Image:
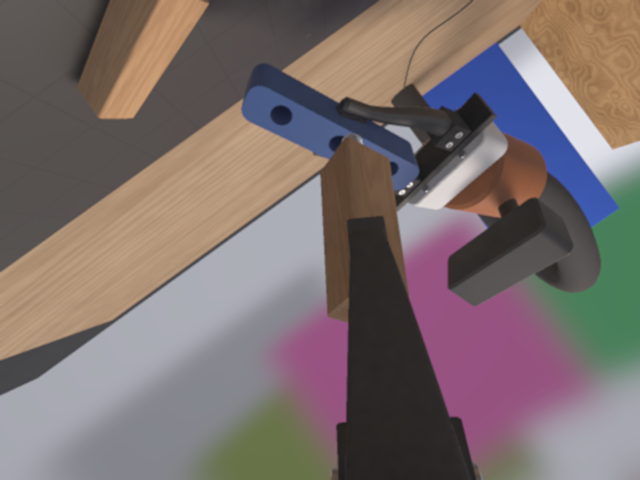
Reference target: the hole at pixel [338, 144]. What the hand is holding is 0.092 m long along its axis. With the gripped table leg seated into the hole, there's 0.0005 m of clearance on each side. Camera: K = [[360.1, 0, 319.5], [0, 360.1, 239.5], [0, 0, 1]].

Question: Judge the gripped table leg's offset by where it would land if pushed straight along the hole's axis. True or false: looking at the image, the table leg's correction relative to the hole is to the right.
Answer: False
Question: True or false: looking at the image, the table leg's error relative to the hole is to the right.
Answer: True
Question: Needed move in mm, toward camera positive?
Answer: -10.1 mm
